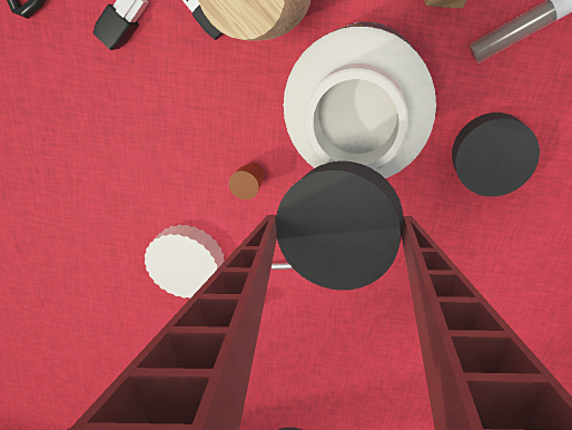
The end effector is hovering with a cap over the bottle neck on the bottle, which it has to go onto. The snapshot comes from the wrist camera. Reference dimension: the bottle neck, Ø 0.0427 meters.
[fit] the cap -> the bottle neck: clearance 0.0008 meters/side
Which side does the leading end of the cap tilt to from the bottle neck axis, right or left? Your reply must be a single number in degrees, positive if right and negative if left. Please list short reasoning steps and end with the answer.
Leading end at [344, 219]
10 mm back along its center line: [339, 227]
If it were straight, that would be at [342, 229]
The difference has a component of 3.4 px left
At about 2.52 px/mm, that's 3.4 / 2.52 = 1.3 mm
Its rear end leans asin(1.3 / 10) = 7° that way, so its leading end points right
So: +7
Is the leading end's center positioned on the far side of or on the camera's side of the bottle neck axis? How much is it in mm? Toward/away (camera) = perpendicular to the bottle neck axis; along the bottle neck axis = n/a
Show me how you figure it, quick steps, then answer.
Leading end at [344, 219], bottle neck at [355, 124]
Gap along the axis ≈ 14.3 mm
Pushed straight on, it lands at [347, 205]
Its miss has a component of 80.5 px away from the camera
Scale that way ≈ 2.25 px/mm
Offset = 80.5 / 2.25 = 35.8 mm
So: 35.8 mm to the far side
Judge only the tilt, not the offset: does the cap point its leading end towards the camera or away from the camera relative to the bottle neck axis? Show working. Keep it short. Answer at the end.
Leading end at [344, 219]
10 mm back along its center line: [339, 227]
If it were straight, that would be at [342, 229]
The difference has a component of 2.0 px towards the camera
At about 2.23 px/mm, that's 2.0 / 2.23 = 0.9 mm
Its rear end leans asin(0.9 / 10) = 5° that way, so its leading end points away from the camera
So: away
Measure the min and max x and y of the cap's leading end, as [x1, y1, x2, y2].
[289, 161, 403, 271]
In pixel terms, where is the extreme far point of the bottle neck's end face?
[346, 171]
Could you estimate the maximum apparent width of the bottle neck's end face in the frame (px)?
102
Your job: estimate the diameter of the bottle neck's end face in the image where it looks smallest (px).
100
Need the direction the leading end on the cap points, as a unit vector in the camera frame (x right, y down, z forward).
[0.21, -0.37, 0.91]
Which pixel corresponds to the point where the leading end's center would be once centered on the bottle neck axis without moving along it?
[353, 133]
